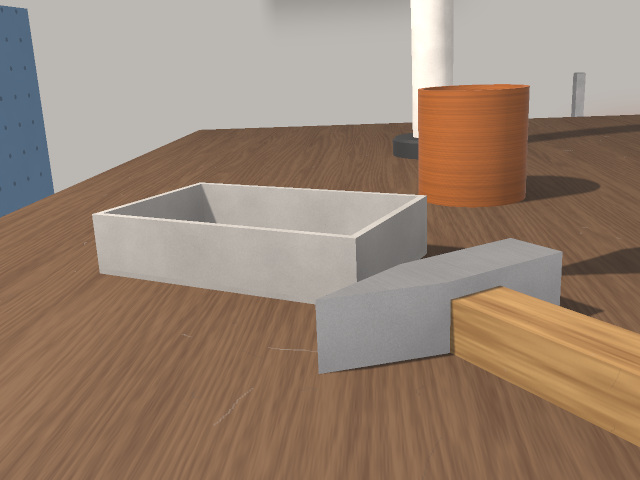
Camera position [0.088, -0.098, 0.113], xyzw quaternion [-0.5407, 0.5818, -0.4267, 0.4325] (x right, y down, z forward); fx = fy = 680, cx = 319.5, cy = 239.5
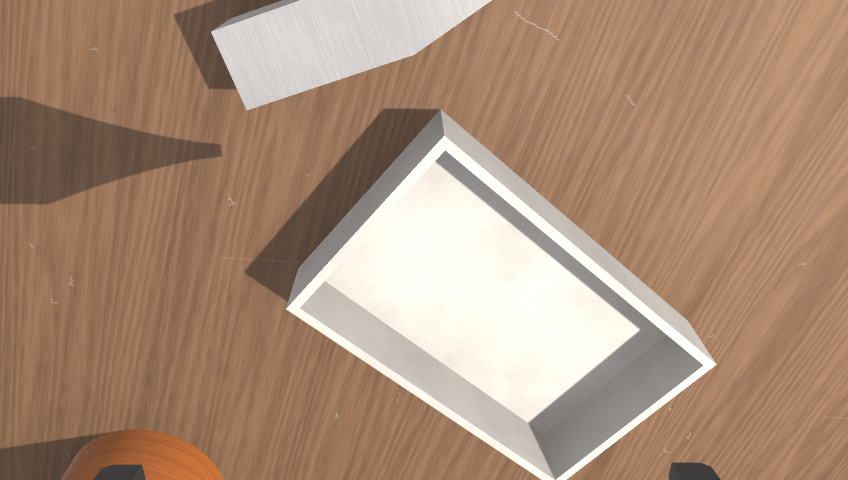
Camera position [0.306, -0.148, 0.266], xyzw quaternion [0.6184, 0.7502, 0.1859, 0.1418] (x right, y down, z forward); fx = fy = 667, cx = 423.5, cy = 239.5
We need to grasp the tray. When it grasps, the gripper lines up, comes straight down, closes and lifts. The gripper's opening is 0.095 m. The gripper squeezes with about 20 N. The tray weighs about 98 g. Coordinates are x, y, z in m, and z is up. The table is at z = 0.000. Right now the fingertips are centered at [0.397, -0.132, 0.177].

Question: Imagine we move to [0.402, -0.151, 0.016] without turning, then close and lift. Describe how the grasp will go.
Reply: A finger hits the tray on the way in.

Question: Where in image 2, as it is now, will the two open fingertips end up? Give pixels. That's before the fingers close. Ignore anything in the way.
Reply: [240, 162] and [480, 164]
